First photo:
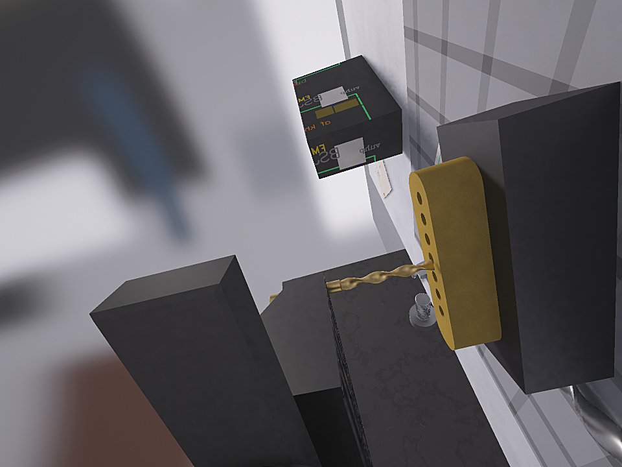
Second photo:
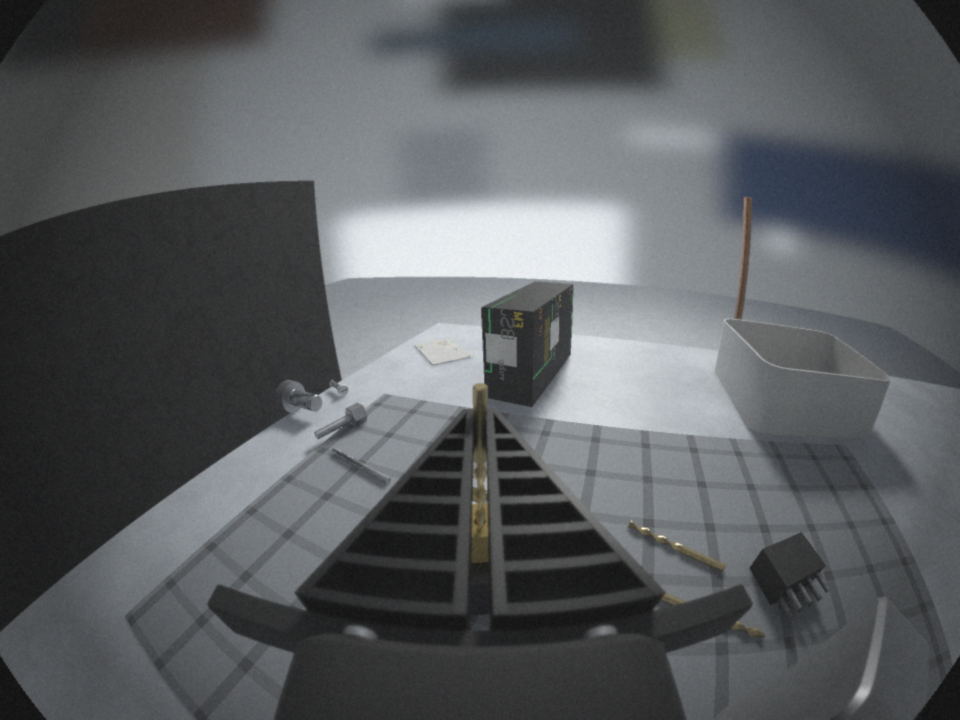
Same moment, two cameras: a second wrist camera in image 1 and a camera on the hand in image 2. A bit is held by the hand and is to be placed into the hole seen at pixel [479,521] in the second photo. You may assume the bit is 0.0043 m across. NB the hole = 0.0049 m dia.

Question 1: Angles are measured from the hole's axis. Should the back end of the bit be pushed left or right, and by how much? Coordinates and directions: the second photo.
Left, 3°
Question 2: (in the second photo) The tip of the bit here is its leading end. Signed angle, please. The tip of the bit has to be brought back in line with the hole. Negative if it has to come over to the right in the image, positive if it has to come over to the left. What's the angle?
-3°
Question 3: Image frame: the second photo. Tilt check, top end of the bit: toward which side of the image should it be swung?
Left
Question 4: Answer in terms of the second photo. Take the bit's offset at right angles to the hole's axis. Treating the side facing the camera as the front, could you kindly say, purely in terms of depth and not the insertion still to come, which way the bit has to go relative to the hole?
Toward the back
